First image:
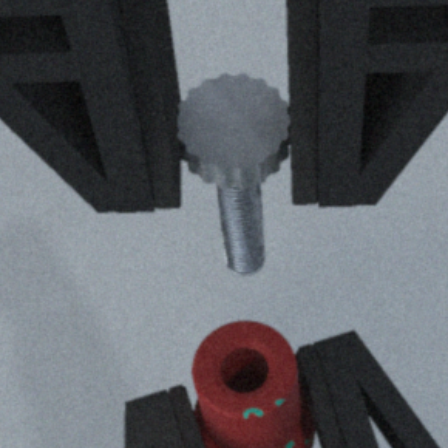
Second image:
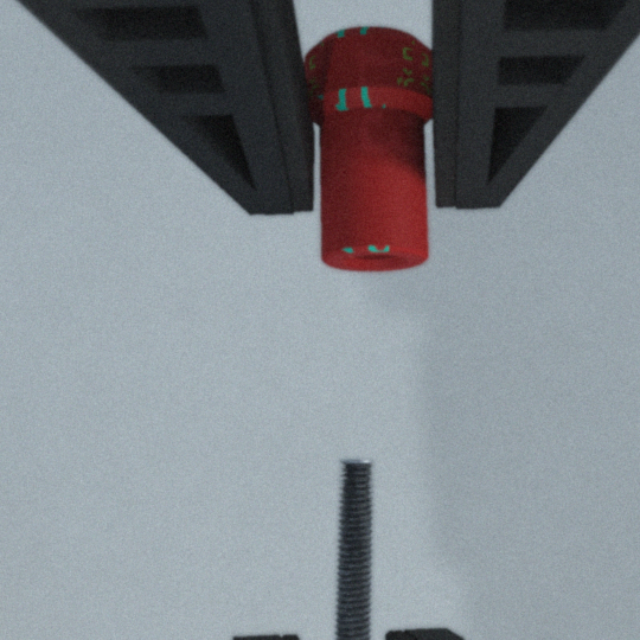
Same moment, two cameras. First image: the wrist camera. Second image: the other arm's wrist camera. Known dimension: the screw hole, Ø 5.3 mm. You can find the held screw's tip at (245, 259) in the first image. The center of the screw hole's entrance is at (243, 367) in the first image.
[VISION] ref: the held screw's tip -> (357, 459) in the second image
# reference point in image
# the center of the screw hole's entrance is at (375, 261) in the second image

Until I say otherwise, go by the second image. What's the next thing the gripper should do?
Swing the held screw's back end 3 degrees right and 4 degrees to the near side, pivoting on its leading end. Move the held screw 2.3 mm right and 2.9 mm to the near side. Then guide it straight in.
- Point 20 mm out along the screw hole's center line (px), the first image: (229, 294)
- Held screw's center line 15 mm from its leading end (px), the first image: (237, 173)
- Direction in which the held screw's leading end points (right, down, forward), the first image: [0.00, 0.44, 0.90]
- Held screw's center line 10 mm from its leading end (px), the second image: (354, 556)
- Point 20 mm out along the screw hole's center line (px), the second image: (379, 453)
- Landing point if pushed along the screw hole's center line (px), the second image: (353, 268)
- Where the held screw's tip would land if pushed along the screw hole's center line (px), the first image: (258, 338)
